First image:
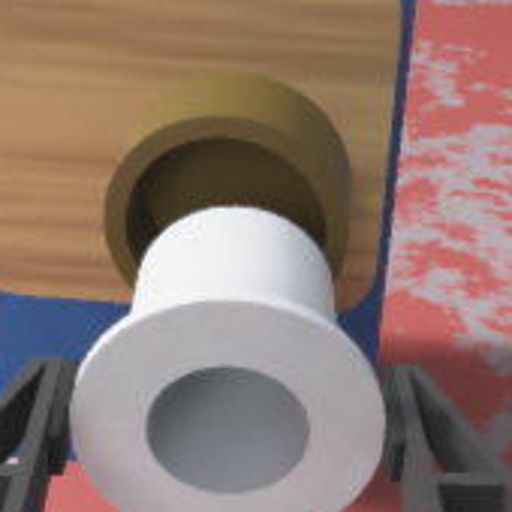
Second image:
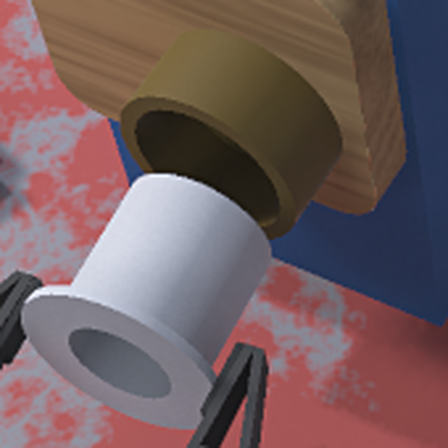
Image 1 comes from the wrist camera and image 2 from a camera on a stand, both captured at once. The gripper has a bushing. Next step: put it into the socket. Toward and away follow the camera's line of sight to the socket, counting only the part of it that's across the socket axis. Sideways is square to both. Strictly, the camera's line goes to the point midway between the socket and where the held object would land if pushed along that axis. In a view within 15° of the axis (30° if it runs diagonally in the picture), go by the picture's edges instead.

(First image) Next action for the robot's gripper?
Swing the bushing's back end 5° left, pivoting on its leading end. Shift the bushing 3.5 mm left and 5.0 mm closer to the camera. Then push it straight in.
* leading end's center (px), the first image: [235, 294]
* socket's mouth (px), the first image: [225, 232]
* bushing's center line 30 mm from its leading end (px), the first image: [228, 424]
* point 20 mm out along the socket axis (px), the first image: [207, 304]
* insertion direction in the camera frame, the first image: [0.08, -0.56, 0.82]
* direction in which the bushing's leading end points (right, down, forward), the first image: [0.00, -0.57, 0.82]
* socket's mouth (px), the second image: [207, 170]
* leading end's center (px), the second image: [201, 226]
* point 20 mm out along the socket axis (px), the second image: [148, 251]
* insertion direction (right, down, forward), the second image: [0.45, -0.78, 0.44]
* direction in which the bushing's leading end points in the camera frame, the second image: [0.37, -0.81, 0.45]
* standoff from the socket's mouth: 8.1 mm
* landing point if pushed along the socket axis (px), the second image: [224, 193]
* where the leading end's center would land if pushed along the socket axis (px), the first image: [241, 266]

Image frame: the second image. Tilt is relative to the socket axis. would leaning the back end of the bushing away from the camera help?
yes

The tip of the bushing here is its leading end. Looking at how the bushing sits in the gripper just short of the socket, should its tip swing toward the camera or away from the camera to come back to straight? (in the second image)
Its tip should swing 2° toward the camera.
